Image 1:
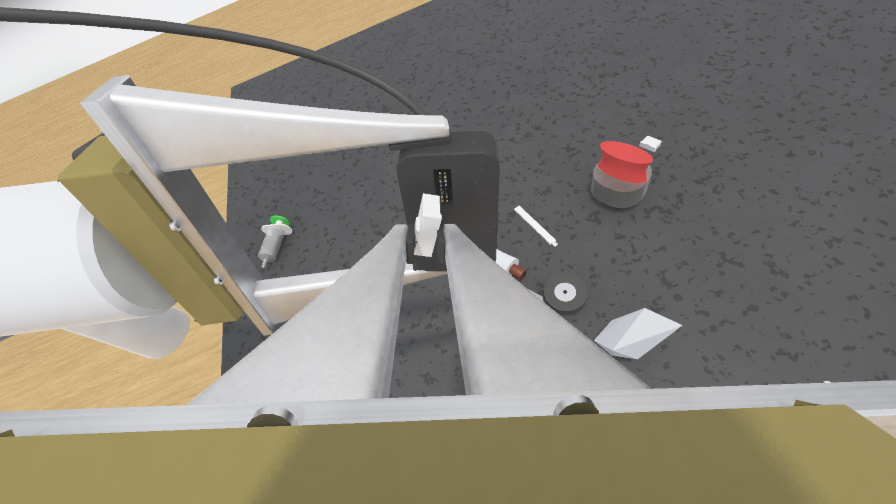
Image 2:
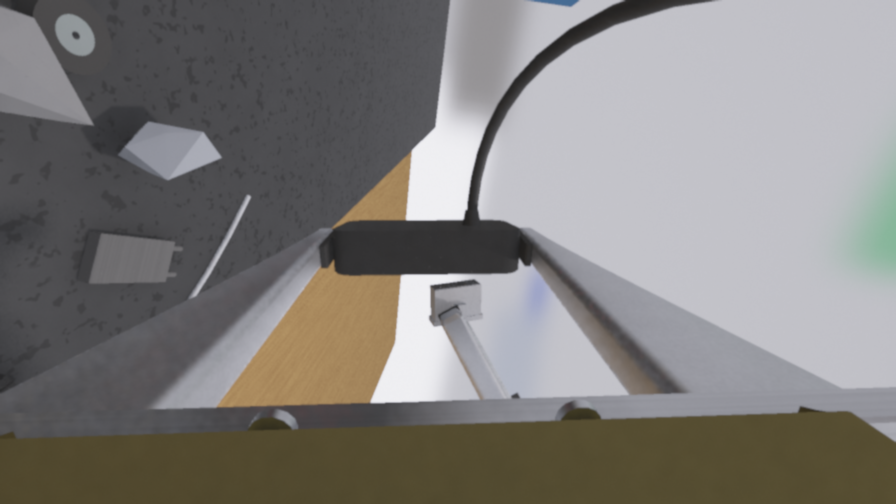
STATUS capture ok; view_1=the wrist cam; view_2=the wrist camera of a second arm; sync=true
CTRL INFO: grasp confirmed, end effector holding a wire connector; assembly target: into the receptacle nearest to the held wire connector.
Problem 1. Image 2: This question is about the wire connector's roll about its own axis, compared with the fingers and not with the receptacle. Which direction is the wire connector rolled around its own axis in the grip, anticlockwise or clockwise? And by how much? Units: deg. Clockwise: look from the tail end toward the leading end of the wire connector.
11° clockwise
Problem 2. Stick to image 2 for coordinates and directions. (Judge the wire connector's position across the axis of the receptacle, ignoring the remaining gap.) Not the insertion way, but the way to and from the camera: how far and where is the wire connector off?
7.8 mm too close to the camera
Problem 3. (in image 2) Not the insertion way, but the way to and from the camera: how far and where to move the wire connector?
7.8 mm farther from the camera
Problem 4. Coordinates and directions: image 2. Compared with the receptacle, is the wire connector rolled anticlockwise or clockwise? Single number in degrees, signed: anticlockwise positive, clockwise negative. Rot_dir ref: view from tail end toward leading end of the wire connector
-16
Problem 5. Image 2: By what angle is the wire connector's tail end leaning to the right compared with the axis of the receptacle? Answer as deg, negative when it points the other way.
1
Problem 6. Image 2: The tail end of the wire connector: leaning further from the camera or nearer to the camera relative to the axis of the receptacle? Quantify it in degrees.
5° further
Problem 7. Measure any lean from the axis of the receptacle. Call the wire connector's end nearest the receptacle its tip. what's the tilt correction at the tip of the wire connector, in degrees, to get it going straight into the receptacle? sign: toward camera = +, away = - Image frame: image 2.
-5°
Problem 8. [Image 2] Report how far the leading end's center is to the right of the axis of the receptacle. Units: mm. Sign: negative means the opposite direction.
-6.0
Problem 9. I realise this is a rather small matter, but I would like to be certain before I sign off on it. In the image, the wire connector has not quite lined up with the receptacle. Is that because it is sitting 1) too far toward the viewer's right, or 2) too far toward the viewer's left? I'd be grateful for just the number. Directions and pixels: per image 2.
2
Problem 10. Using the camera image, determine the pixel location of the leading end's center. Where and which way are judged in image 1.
[426, 212]
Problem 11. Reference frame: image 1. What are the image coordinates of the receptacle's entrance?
[443, 189]
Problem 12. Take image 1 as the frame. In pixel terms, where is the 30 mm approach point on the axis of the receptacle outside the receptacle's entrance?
[440, 241]
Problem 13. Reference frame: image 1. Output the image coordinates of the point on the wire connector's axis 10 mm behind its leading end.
[427, 228]
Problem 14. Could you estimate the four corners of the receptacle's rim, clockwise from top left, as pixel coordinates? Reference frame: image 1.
[432, 169], [450, 168], [453, 208], [436, 208]
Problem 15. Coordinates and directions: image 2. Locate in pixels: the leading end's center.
[455, 284]
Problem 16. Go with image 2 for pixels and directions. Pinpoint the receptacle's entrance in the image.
[471, 264]
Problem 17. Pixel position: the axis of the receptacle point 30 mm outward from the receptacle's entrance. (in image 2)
[470, 334]
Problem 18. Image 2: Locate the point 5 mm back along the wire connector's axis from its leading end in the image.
[455, 296]
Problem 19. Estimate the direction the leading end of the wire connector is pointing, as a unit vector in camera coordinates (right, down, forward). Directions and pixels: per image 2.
[-0.01, -0.97, -0.26]
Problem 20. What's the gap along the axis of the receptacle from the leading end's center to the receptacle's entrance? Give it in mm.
6.2 mm
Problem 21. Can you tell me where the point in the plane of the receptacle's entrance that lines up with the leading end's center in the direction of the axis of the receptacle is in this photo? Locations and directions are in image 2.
[455, 268]
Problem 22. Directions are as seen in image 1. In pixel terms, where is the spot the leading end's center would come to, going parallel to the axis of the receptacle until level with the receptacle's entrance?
[427, 203]
